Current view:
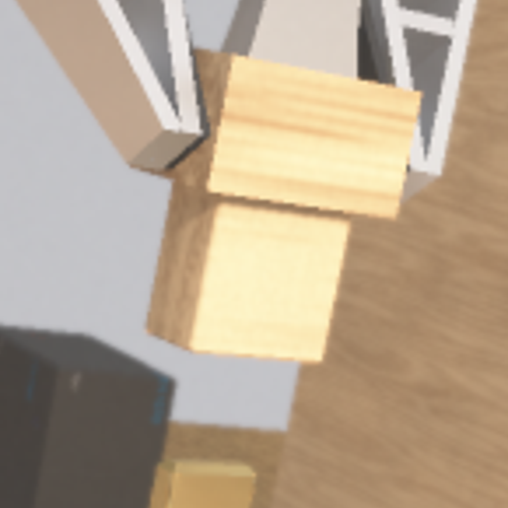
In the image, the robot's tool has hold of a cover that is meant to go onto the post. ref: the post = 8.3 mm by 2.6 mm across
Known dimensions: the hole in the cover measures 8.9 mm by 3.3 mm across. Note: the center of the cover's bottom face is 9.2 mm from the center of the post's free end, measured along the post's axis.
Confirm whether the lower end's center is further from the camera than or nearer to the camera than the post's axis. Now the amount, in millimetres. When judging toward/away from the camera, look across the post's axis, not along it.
0 mm
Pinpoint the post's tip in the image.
(208, 462)
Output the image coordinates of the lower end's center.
(233, 348)
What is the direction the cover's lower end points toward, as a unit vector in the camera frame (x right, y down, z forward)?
[-0.19, 0.97, 0.16]
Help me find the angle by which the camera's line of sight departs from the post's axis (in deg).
78 deg
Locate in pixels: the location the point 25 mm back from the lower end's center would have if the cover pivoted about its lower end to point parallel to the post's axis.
(294, 26)
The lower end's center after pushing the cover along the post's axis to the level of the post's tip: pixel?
(211, 462)
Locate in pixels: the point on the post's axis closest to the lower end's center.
(230, 348)
